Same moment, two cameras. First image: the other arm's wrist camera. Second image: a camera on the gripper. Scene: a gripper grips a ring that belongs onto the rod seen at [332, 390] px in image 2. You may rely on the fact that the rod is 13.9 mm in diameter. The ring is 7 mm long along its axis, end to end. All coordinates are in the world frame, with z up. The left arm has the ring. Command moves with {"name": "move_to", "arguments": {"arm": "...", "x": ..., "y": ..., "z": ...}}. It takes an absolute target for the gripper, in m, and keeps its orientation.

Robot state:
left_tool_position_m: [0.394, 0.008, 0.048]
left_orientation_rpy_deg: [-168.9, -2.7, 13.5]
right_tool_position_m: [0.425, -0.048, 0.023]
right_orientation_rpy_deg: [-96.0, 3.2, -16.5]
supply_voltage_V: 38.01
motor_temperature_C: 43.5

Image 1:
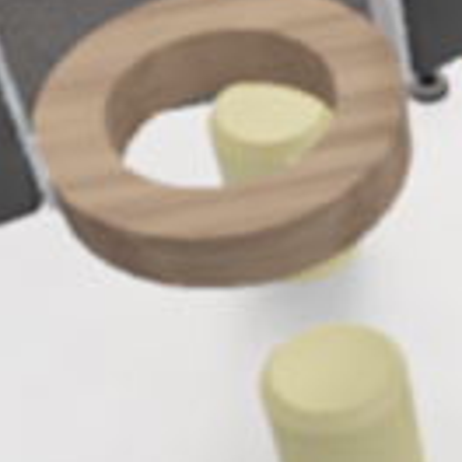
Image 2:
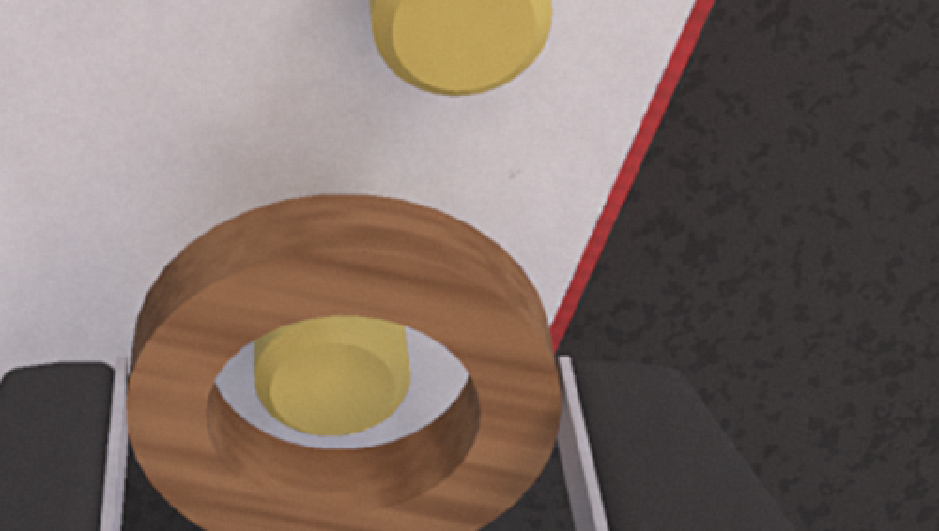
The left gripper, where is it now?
[0.394, 0.008, 0.048]

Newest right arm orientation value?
[-96.0, 3.2, -16.5]
